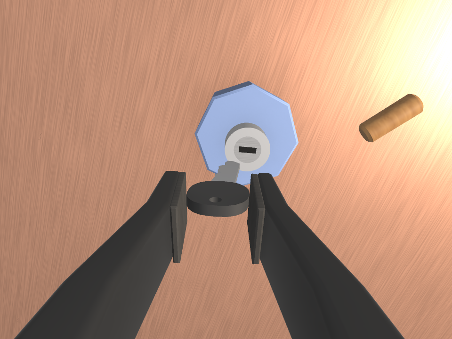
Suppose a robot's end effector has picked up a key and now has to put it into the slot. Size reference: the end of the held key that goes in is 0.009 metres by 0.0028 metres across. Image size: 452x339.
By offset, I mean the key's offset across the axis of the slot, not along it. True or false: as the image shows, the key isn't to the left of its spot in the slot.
False

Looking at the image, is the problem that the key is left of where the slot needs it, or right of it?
It's left of it.

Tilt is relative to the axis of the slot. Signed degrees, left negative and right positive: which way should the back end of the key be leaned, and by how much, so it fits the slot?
+7°

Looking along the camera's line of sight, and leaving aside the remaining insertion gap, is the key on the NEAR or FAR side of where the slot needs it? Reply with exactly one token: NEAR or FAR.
NEAR

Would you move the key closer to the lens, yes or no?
No

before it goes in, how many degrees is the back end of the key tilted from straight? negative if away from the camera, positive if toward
+2°

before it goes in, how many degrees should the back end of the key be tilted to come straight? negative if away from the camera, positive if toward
-2°

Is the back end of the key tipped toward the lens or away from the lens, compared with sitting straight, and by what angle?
Toward the lens, 2°
